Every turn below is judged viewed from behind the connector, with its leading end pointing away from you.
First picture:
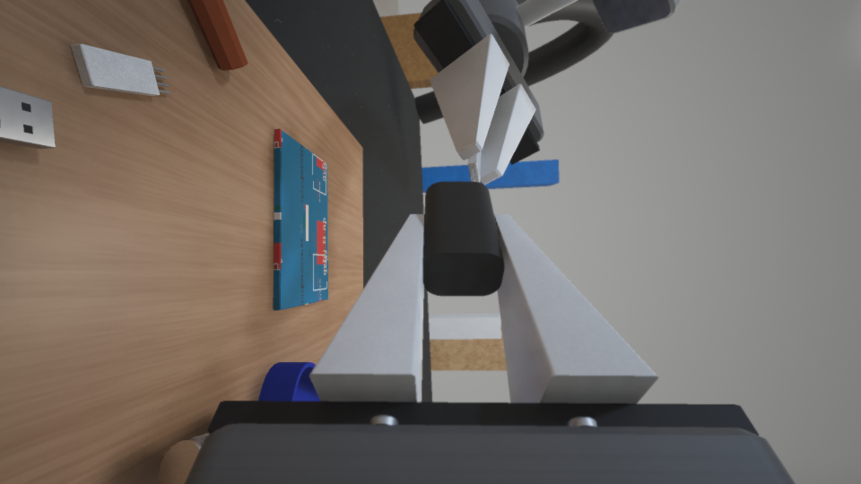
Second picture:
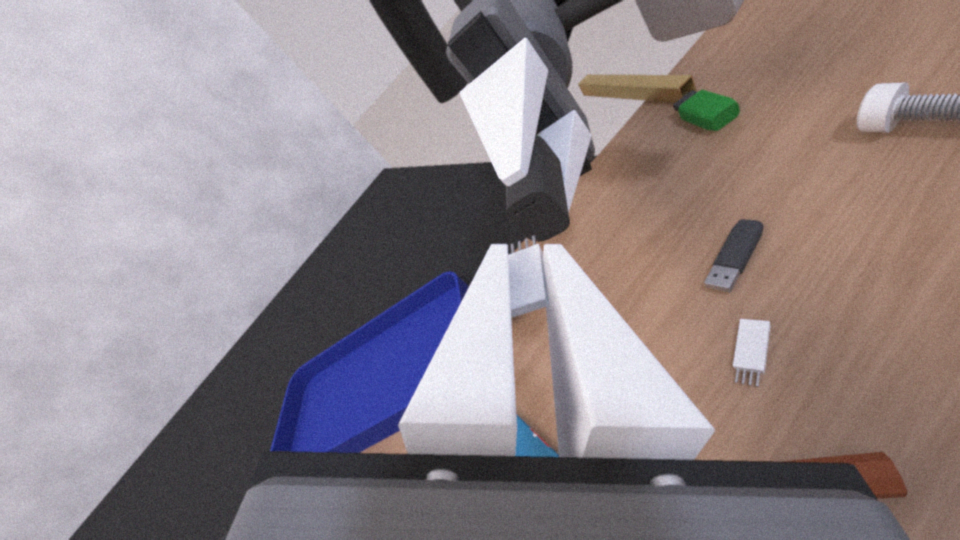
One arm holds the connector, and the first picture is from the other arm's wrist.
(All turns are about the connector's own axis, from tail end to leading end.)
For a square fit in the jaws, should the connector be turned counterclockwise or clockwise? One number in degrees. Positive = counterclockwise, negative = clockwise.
-25.4
